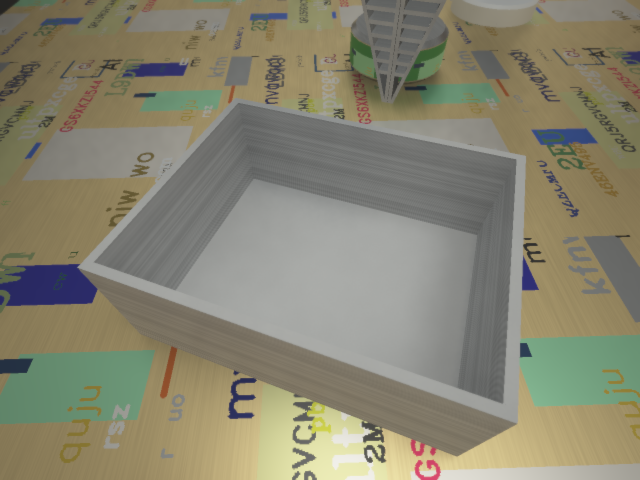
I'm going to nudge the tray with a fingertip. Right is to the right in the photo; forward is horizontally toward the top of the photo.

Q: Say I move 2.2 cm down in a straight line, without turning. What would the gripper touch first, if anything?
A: Nothing
